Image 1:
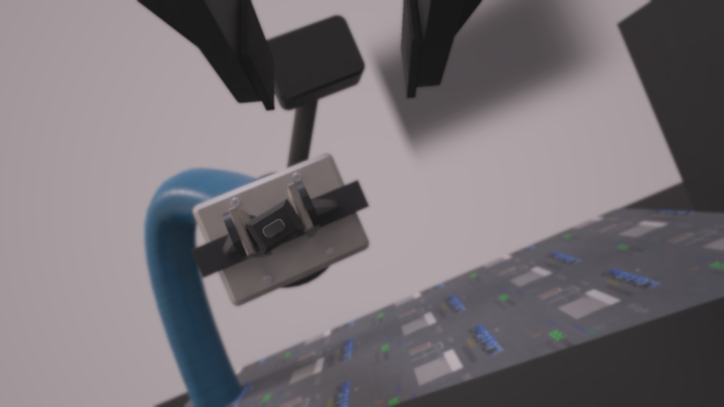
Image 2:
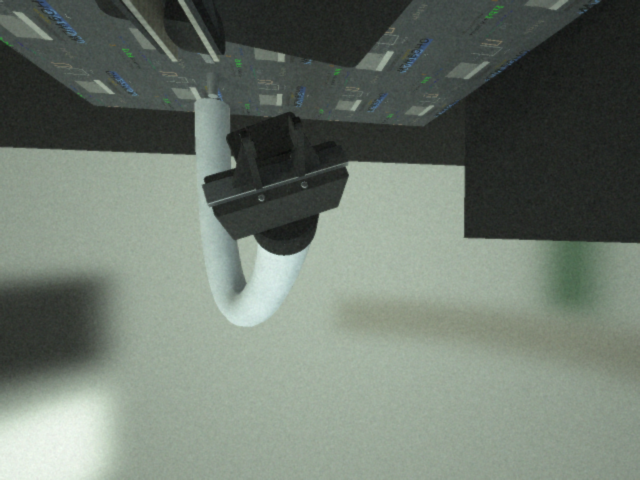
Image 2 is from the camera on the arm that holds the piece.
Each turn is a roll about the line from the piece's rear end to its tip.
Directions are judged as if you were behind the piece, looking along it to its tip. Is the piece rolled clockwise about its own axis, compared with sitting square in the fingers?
Yes
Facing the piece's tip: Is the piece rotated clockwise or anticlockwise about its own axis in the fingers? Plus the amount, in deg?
8.7° anticlockwise
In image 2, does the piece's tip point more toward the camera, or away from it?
Away
